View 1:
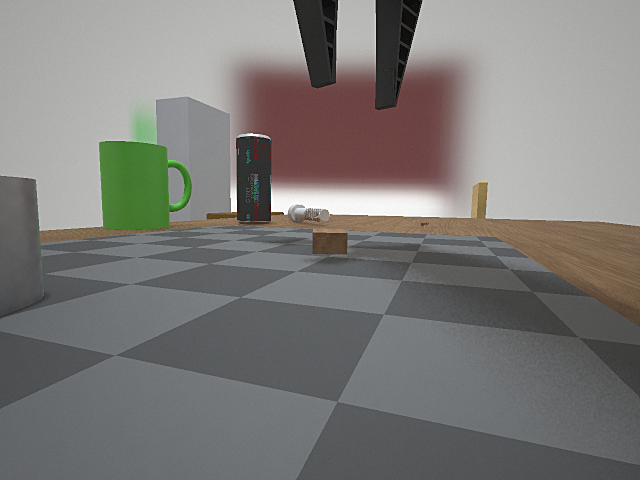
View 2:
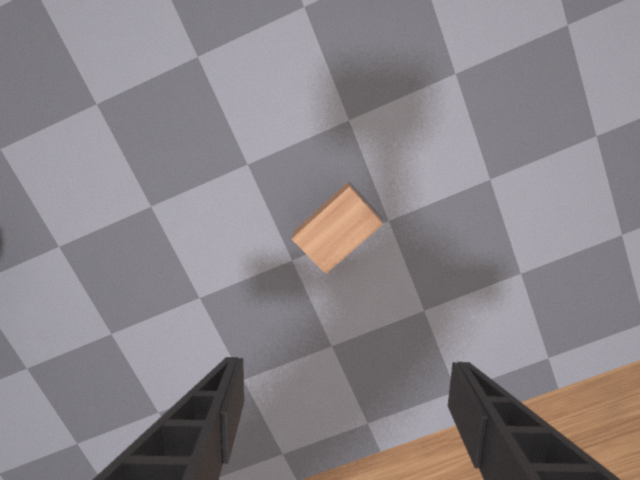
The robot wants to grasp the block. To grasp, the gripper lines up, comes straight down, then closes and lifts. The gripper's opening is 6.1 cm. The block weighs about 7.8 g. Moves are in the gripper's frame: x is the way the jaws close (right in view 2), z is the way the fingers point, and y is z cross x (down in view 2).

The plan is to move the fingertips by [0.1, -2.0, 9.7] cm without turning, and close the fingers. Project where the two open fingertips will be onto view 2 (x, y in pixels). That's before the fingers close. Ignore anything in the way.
[276, 231] and [401, 234]

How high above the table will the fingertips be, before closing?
0.7 cm

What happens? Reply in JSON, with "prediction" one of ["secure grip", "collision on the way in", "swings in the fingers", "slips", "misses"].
{"prediction": "secure grip"}
